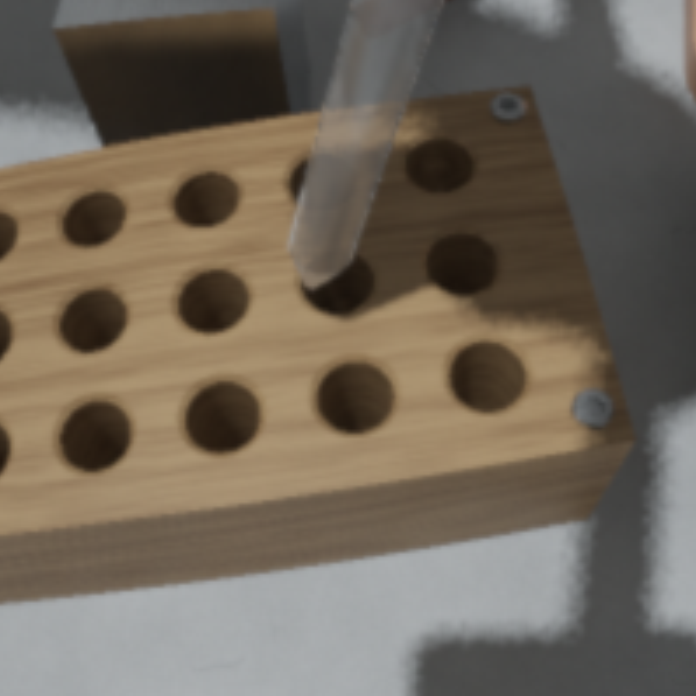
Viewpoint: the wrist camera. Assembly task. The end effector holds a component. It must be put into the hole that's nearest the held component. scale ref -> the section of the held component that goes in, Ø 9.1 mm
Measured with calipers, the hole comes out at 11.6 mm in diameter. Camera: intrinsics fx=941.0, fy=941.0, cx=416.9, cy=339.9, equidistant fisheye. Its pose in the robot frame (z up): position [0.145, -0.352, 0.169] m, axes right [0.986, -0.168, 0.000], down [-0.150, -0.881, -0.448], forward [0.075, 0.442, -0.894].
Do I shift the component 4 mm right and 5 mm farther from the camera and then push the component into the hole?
Not yet. Swing the component's back end 16 degrees left and 3 degrees closer to the camera, pivoting on its tip. Then make that move, and slide it straight in.

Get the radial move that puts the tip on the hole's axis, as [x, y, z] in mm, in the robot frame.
[3.8, 4.6, 0.0]

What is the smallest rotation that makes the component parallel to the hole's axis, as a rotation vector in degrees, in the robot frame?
[3, -16, 0]

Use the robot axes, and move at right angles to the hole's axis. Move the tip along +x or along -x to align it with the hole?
+x

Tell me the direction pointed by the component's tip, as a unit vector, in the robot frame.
[-0.27, -0.05, -0.96]
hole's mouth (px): (337, 278)
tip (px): (311, 281)
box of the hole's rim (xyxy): [300, 247, 374, 311]
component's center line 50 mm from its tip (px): (392, 14)
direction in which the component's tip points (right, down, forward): [-0.26, 0.52, 0.82]
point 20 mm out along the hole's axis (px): (326, 205)
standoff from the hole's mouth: 8 mm
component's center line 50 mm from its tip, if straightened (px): (265, 36)
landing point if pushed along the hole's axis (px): (316, 308)
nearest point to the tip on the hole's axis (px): (333, 251)
